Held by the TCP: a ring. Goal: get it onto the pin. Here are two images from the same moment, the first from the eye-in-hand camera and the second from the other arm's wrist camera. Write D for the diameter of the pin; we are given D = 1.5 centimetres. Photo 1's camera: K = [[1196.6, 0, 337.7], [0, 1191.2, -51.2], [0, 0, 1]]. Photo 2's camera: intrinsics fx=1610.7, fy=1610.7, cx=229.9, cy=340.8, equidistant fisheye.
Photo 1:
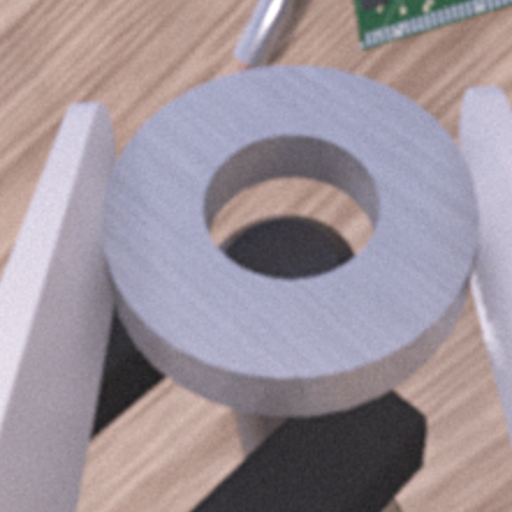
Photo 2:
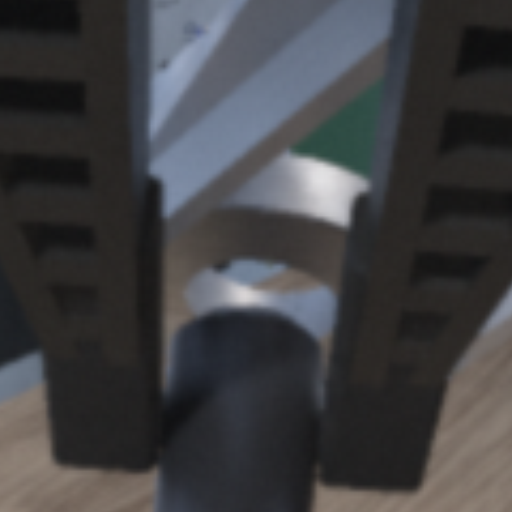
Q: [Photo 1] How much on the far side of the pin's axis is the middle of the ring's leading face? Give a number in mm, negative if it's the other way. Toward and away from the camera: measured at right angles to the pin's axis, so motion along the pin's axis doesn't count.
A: -0.5
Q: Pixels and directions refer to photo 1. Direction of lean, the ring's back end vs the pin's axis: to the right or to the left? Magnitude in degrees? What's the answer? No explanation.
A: 5° right
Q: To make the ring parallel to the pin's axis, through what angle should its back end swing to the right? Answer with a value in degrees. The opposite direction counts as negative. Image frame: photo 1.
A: -5
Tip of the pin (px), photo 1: (279, 267)
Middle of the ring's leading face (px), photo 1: (291, 246)
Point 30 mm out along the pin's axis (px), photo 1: (241, 44)
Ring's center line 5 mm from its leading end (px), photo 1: (291, 213)
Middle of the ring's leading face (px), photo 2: (262, 304)
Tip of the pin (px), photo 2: (247, 332)
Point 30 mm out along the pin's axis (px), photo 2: (265, 88)
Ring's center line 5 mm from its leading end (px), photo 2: (269, 263)
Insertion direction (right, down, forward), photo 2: [-0.07, 0.88, -0.47]
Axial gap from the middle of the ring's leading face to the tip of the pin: 3.7 mm
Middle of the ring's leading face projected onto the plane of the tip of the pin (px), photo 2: (260, 337)
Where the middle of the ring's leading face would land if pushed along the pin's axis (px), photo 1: (295, 269)
